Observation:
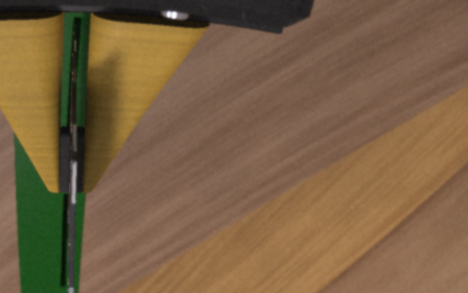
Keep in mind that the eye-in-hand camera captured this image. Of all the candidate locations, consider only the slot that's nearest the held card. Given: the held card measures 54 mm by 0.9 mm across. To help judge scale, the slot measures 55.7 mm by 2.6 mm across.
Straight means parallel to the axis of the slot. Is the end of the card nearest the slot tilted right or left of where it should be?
right

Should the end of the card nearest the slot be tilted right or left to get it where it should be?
left

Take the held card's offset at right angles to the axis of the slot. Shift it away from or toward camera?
Away
